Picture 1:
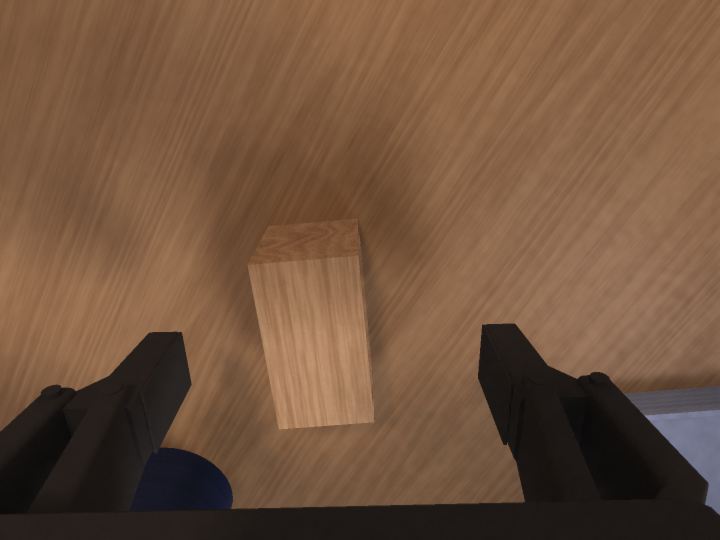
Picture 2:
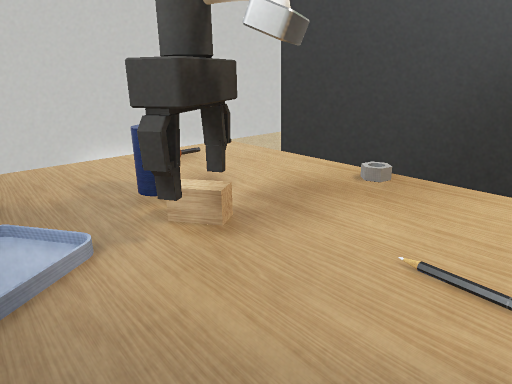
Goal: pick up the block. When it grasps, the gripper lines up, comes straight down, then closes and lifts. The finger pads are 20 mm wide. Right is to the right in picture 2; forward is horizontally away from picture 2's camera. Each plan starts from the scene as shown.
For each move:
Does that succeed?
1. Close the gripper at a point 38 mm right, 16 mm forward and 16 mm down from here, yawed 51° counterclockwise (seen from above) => No
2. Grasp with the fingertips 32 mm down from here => Yes
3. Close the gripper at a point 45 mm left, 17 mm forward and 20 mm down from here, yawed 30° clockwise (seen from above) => No
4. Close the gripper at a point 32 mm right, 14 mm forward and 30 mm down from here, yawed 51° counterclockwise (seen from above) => No
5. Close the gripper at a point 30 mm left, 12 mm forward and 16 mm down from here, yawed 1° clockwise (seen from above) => Yes
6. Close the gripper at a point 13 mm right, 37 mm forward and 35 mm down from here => No
